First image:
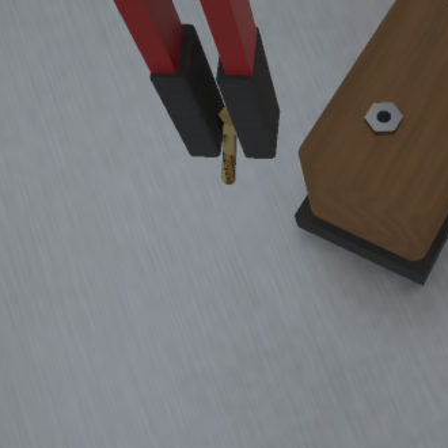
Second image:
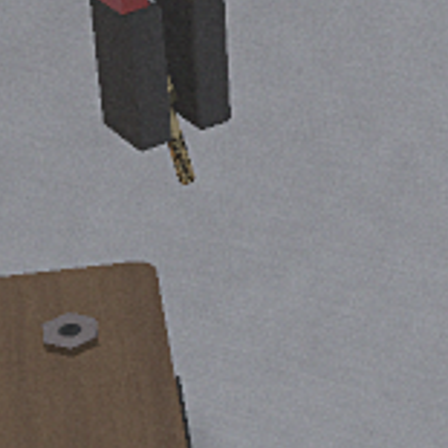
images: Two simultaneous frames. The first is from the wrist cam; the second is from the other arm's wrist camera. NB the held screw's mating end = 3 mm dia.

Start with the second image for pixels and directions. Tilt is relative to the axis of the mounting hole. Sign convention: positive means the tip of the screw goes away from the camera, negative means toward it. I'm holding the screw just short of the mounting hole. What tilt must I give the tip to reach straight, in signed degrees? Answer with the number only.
-11.6

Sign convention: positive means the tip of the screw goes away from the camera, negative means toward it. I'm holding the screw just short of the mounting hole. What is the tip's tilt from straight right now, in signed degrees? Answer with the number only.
11.6

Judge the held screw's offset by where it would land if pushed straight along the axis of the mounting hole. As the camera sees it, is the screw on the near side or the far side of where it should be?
the far side

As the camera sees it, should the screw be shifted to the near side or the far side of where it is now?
the near side
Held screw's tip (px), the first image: (228, 179)
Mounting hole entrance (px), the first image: (383, 116)
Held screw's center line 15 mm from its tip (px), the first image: (230, 136)
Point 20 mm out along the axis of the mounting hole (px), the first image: (383, 57)
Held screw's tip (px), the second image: (187, 179)
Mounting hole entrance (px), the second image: (69, 330)
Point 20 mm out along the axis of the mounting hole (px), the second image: (54, 219)
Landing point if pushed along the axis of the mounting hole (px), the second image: (188, 200)
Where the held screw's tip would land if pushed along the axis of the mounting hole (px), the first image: (232, 189)

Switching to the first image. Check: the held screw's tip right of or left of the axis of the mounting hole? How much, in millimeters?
Left, 39 mm
